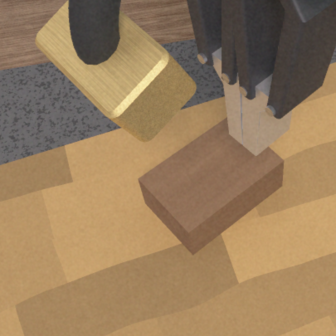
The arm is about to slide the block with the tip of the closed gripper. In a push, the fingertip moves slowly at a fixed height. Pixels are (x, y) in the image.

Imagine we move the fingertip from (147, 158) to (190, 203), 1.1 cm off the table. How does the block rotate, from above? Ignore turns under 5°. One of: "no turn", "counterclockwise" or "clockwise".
counterclockwise
